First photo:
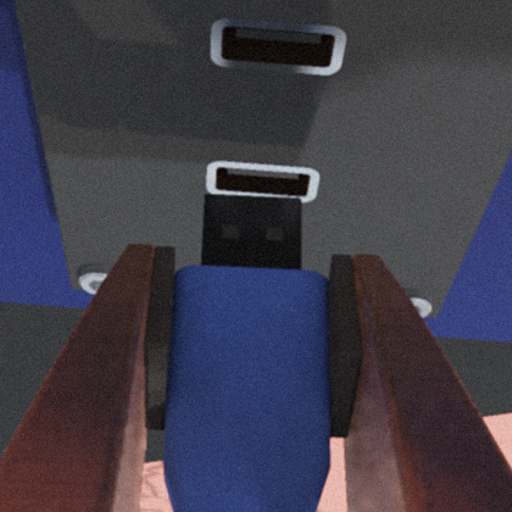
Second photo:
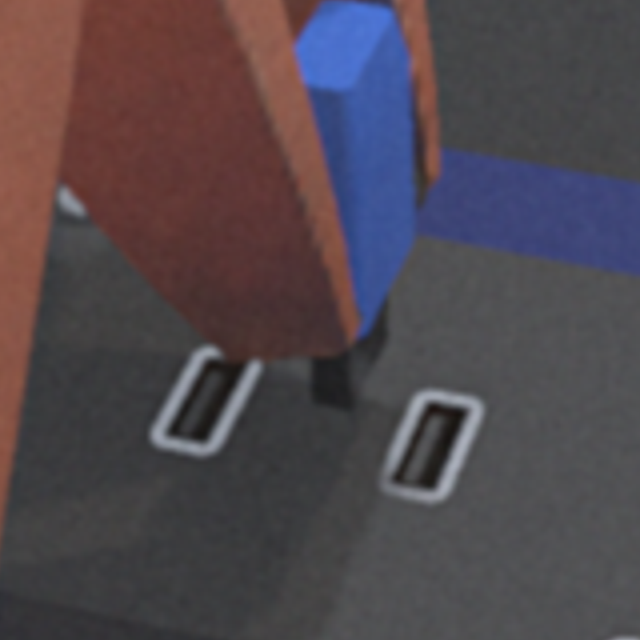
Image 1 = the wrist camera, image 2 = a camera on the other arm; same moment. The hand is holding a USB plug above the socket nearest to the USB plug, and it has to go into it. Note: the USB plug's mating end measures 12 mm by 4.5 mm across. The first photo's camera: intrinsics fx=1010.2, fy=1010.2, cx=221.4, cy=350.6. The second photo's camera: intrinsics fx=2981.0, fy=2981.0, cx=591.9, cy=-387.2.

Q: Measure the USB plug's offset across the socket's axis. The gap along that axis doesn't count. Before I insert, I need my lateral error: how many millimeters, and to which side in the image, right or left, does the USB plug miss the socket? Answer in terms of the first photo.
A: 1.1 mm, left
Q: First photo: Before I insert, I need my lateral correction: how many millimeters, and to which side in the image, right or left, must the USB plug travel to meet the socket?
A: 1.1 mm, right
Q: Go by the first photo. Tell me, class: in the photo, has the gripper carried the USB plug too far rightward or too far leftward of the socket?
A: It has carried it too far leftward.
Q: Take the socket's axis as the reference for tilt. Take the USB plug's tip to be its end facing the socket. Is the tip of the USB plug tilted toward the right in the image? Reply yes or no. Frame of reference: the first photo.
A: no
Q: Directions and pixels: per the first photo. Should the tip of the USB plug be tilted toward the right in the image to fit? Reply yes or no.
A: yes
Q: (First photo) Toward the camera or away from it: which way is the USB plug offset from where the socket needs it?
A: Toward
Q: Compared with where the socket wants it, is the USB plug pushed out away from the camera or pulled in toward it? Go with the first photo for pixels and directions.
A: Pulled in
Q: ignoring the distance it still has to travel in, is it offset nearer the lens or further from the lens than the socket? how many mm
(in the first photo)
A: nearer the lens, 8.1 mm
